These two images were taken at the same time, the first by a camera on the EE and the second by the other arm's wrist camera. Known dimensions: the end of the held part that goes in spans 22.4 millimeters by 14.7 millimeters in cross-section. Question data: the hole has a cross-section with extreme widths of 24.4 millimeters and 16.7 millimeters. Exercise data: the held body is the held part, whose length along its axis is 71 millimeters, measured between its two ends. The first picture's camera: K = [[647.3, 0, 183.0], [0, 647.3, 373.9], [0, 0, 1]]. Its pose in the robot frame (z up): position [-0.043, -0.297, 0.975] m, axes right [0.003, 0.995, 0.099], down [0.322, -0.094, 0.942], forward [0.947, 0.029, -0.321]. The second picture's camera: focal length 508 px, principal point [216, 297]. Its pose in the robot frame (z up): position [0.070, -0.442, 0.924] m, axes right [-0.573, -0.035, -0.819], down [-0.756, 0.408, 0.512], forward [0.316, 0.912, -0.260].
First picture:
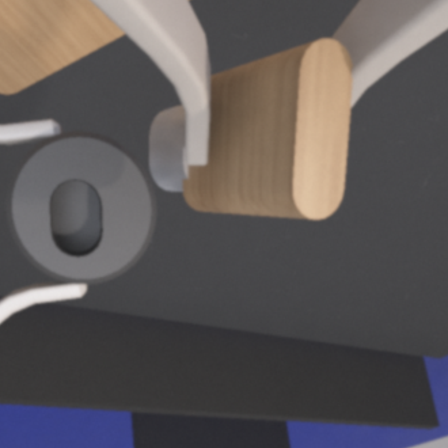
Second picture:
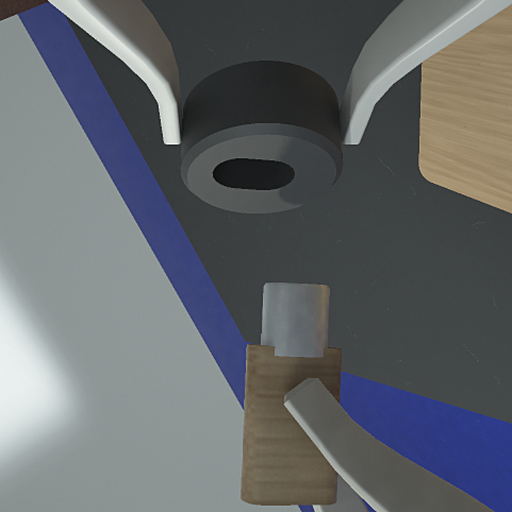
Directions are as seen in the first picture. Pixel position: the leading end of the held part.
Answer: [172, 150]

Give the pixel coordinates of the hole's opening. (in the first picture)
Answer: [76, 218]

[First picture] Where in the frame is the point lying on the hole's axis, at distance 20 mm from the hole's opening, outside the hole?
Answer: [76, 221]

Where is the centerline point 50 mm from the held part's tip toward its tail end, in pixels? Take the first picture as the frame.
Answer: [264, 139]

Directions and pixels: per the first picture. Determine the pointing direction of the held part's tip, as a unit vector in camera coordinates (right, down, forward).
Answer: [-0.42, -0.25, 0.87]

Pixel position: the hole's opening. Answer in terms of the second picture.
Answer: [253, 175]

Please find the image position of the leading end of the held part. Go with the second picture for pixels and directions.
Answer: [296, 284]

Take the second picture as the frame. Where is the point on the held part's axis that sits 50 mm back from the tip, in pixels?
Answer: [291, 434]

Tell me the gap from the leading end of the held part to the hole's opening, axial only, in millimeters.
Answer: 24 mm

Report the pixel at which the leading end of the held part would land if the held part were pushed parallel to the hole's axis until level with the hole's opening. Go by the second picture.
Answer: [293, 220]

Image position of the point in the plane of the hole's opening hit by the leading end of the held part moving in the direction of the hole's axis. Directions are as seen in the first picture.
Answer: [161, 155]

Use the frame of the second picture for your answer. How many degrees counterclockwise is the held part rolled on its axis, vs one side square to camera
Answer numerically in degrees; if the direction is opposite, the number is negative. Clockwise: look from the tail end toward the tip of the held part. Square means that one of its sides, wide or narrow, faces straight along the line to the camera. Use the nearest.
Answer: -16

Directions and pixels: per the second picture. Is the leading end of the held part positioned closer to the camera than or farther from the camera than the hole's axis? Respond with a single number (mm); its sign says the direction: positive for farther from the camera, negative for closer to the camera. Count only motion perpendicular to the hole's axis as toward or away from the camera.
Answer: 32

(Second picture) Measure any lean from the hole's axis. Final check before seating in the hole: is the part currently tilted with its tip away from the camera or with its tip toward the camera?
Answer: It is tilted with its tip 15° toward the camera.

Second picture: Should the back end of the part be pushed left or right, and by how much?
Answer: Right, 4°

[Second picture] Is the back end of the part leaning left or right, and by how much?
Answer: Left, 4°

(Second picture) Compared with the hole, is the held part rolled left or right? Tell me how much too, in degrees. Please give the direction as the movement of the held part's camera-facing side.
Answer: Right, 1°

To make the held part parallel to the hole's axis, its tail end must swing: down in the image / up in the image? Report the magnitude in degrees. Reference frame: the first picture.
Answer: 0°
